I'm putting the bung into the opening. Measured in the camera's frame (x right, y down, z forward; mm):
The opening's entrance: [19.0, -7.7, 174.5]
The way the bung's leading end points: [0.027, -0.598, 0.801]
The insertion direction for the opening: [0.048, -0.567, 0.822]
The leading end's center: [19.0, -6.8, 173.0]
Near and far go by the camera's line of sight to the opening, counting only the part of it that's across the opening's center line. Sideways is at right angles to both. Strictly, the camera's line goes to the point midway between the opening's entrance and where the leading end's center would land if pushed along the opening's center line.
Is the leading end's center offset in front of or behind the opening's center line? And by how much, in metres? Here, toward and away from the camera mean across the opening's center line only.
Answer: 0.0001 m in front

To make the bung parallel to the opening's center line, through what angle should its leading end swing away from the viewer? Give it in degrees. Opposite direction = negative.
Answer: +2

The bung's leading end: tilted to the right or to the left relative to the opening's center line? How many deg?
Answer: 1 degree left
